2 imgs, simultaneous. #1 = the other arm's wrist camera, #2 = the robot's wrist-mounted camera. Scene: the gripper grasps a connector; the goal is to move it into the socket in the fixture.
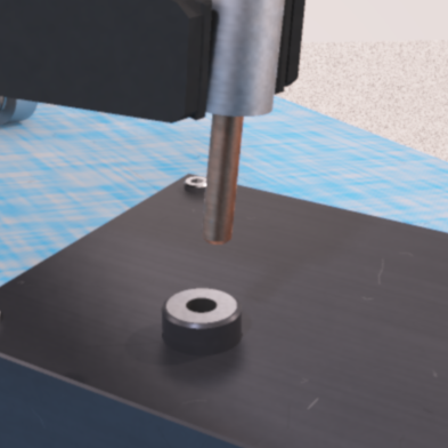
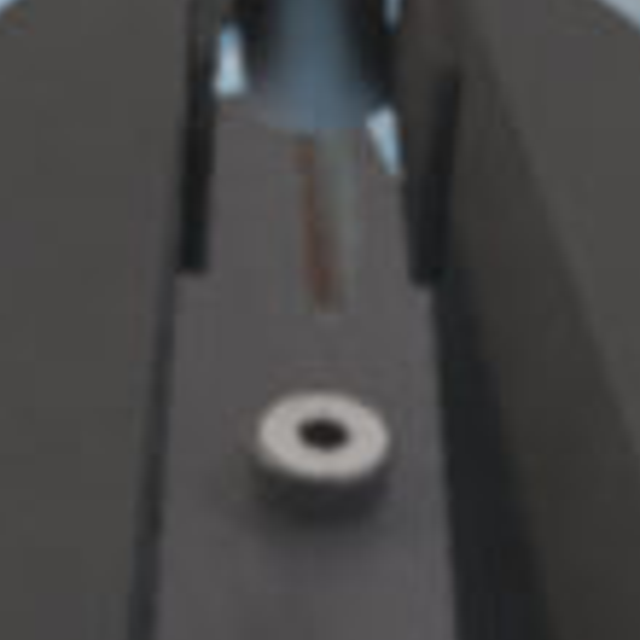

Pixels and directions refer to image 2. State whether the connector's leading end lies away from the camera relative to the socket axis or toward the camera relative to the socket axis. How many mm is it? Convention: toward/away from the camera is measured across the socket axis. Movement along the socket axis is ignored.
Away, 3.0 mm
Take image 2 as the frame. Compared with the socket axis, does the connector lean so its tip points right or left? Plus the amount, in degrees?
Right, 7.9°
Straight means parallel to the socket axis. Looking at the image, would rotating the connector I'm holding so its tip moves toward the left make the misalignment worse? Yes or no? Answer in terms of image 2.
No
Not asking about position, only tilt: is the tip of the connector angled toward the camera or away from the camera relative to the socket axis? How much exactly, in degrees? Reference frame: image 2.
Away, 0.6°
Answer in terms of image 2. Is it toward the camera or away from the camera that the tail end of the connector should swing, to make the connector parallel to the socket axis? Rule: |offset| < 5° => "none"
none
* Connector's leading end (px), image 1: x=215, y=240
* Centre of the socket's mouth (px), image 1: x=201, y=305
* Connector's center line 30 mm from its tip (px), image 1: x=238, y=9
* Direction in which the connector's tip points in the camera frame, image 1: [-0.07, 0.95, 0.32]
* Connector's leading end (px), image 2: x=334, y=298
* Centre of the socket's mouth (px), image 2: x=323, y=434
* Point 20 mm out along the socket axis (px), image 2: x=344, y=218
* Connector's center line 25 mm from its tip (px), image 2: x=312, y=4
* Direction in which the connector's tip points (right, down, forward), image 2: [0.05, 0.88, 0.47]
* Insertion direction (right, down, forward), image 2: [-0.08, 0.88, 0.47]
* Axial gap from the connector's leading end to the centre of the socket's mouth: 10.8 mm
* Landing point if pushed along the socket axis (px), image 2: x=323, y=410
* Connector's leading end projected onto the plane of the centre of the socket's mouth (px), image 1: x=216, y=313
